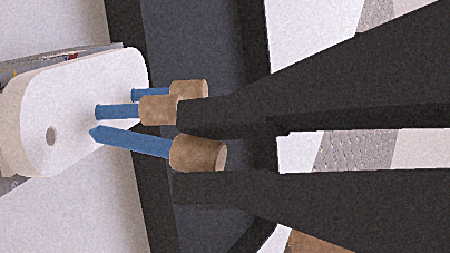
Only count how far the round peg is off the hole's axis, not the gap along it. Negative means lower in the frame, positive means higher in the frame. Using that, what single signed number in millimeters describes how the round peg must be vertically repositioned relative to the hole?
-1.0 mm
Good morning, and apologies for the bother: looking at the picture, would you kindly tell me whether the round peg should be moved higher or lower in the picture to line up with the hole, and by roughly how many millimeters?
Lower, by 1.0 mm
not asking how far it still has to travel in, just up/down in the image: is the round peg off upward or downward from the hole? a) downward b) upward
b
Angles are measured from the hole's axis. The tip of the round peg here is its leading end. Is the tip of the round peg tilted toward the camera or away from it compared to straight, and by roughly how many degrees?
Away from the camera, 3°
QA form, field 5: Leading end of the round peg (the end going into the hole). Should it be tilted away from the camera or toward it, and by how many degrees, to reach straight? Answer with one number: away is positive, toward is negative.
-3°
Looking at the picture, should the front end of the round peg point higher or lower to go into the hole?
lower
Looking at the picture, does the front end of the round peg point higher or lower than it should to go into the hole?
higher
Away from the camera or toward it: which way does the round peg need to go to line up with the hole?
toward
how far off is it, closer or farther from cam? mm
farther, 3.6 mm
